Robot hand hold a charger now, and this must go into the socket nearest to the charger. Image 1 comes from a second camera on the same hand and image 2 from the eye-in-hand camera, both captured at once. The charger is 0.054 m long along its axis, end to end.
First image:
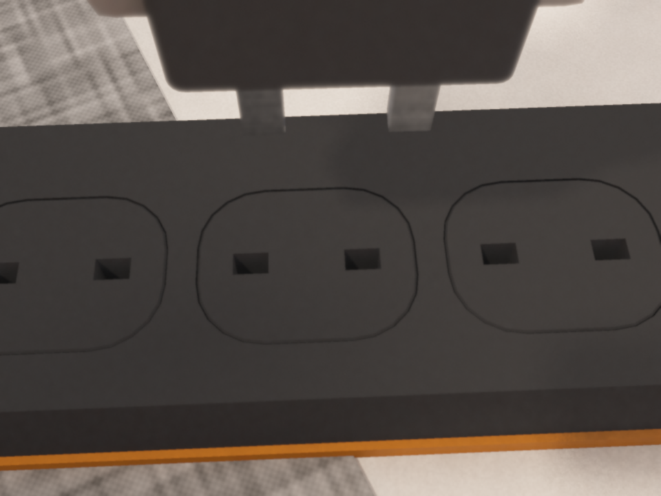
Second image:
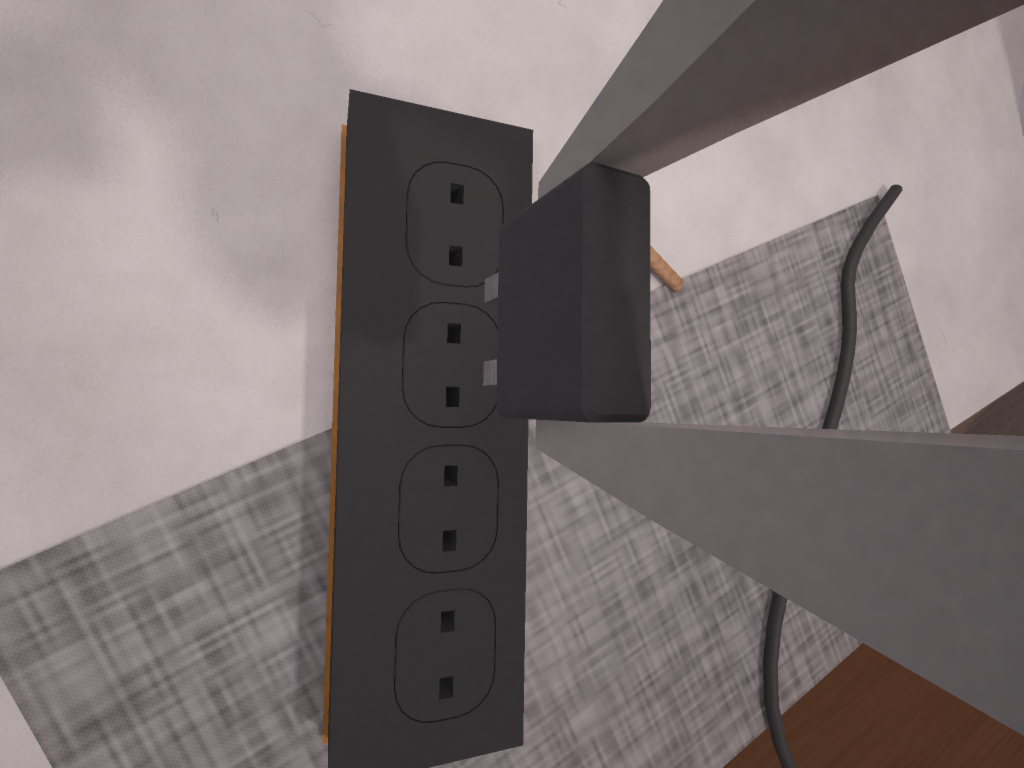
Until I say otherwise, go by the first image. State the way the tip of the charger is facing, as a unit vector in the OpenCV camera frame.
[-0.01, 0.40, 0.92]

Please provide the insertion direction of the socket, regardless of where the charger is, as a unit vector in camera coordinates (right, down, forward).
[0.01, 0.51, 0.86]

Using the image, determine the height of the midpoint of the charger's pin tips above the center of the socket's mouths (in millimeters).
41.8

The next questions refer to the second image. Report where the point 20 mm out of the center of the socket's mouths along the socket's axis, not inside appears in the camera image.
(468, 360)

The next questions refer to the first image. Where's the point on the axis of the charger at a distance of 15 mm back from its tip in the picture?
(338, 64)

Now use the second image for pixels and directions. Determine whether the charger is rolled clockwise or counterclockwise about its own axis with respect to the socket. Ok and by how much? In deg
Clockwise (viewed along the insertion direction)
0.0°

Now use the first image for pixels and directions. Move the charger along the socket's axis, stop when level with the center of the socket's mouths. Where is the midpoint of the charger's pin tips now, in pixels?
(336, 259)

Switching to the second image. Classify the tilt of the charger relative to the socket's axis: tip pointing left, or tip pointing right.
left

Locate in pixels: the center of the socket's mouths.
(453, 365)

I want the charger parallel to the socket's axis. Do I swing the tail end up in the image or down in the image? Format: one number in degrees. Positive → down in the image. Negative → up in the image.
0.6

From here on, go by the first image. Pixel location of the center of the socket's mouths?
(306, 261)

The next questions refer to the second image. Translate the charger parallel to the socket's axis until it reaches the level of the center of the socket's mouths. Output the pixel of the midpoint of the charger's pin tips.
(453, 348)

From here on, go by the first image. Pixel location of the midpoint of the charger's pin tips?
(336, 123)

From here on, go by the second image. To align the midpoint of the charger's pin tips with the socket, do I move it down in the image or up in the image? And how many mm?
5.9 mm down

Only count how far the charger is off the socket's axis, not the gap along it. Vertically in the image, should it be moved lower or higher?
Lower

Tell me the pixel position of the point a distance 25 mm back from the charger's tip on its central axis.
(537, 318)

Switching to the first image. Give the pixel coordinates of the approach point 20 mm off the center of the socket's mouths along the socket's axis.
(303, 205)

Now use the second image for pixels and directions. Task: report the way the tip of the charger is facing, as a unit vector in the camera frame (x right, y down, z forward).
[-0.46, 0.04, 0.89]

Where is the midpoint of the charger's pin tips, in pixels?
(490, 333)

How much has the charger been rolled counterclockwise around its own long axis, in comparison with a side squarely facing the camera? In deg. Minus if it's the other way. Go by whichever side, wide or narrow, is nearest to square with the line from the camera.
-19.8

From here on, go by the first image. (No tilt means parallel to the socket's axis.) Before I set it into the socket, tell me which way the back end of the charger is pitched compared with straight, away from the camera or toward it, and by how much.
Toward the camera by 7.1°

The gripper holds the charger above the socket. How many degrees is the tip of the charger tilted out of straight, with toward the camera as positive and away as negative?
-7.1°
